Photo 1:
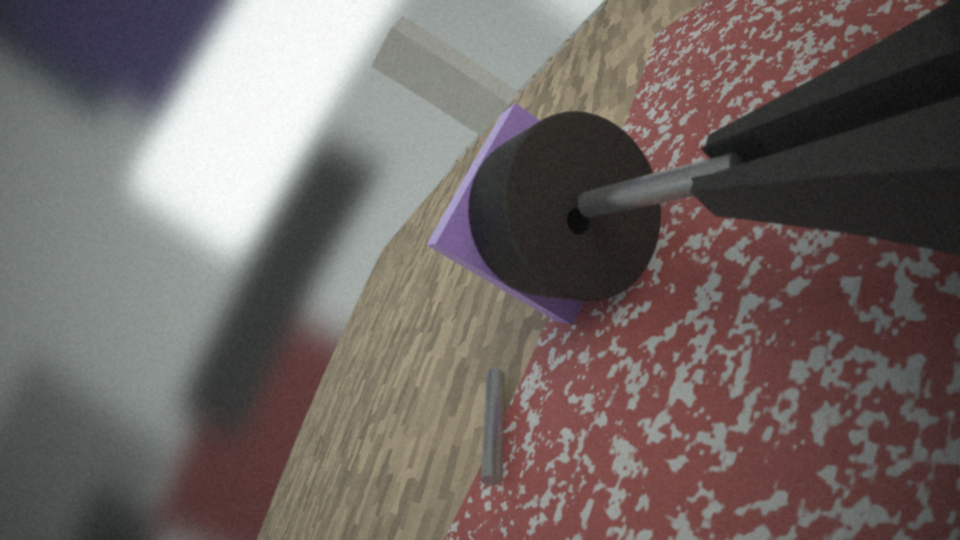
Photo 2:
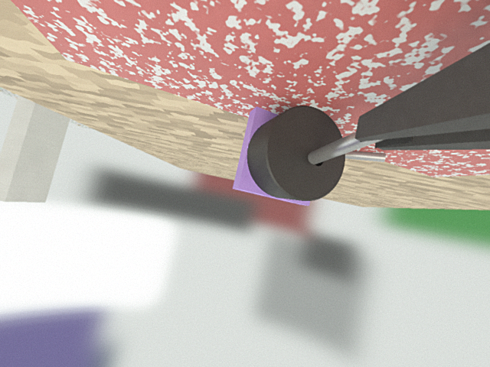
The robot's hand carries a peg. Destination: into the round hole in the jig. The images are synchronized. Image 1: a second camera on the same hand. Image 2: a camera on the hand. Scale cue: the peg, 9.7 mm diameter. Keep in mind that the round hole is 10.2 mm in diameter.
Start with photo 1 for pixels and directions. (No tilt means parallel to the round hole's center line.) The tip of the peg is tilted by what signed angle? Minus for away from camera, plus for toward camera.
+8°
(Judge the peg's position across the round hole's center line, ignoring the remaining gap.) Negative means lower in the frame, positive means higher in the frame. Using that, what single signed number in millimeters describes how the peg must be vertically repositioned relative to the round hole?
-5.3 mm
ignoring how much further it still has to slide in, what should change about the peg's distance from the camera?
make it closer
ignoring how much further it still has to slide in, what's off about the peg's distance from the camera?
it's too far
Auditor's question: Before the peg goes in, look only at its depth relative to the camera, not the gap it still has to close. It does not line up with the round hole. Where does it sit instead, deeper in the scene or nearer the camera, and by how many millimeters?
Deeper in the scene, 3.7 mm
